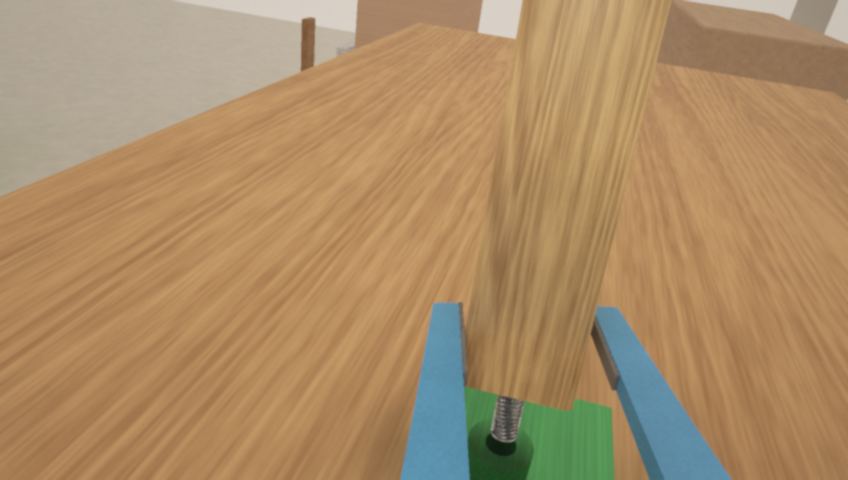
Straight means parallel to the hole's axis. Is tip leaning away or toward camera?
toward

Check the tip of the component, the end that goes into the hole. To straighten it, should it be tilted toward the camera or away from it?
Away from it

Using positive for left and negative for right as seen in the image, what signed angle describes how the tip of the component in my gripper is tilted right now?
-2°

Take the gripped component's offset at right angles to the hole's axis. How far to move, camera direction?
2.8 mm toward the camera.

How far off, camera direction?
2.8 mm too far from the camera.

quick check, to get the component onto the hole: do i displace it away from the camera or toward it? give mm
toward the camera, 2.8 mm
